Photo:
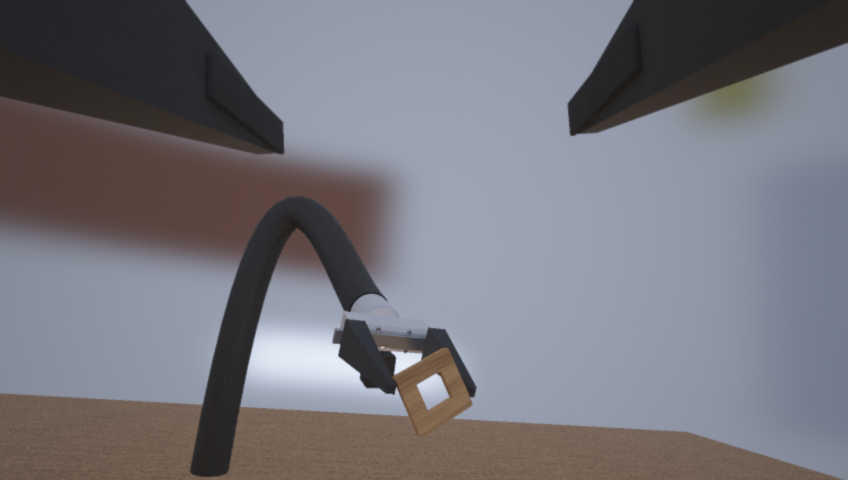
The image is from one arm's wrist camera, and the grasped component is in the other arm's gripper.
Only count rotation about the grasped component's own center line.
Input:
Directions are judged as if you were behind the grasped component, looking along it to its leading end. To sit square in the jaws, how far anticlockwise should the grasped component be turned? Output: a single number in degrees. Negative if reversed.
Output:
30

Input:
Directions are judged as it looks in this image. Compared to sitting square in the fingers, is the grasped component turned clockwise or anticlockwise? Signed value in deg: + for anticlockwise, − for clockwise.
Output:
30

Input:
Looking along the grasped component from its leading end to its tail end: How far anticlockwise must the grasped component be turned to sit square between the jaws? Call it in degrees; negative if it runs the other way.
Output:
-30

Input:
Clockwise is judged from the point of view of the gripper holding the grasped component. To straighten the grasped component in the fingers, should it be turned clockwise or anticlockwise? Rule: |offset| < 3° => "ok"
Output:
anticlockwise
